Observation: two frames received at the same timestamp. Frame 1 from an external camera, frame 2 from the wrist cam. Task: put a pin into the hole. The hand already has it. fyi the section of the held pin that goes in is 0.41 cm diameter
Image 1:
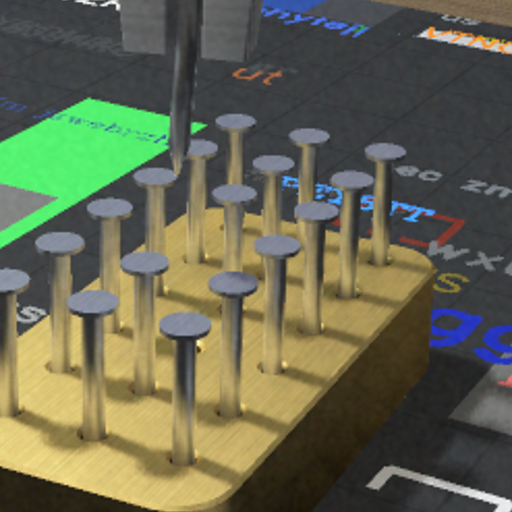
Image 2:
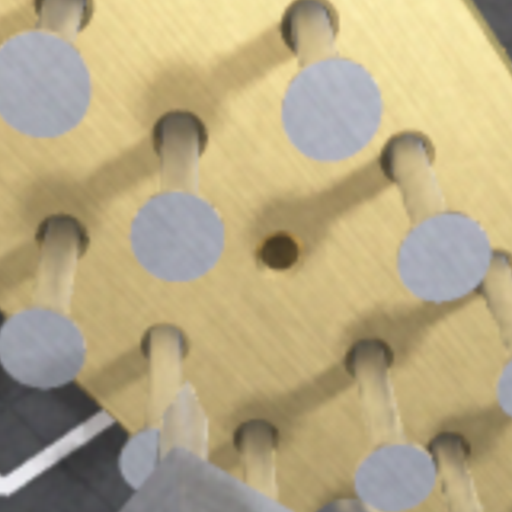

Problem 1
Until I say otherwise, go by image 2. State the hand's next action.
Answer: Swing the pin's rear end 3 deg right and 3 deg to the near side, pivoting on its tip. Shift the pin 10 mm right and 8 mm to the far side. Then slide it straight in.
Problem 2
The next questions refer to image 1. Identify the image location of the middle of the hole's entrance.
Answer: (190, 346)
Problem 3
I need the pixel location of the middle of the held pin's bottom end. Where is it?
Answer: (176, 175)
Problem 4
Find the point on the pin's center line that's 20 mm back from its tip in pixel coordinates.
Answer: (184, 75)
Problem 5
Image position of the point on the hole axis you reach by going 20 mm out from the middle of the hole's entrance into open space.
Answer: (191, 256)
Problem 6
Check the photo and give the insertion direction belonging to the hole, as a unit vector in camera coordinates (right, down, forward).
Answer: [-0.06, 0.94, 0.34]
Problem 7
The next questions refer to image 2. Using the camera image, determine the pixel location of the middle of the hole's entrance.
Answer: (280, 255)
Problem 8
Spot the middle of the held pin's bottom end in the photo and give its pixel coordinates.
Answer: (187, 384)
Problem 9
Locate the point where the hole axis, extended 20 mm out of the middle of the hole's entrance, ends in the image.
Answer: (290, 336)
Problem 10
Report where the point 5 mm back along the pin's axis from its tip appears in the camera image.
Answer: (184, 416)
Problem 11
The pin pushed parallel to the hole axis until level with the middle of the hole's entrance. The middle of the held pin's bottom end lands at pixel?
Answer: (188, 194)
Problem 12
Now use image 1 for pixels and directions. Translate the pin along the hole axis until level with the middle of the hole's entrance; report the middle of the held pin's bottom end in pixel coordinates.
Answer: (174, 378)
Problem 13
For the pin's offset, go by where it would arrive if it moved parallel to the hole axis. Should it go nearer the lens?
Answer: No
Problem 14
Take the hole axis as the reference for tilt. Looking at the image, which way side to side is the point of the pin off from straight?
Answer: Left
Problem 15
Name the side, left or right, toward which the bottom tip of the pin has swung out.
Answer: left
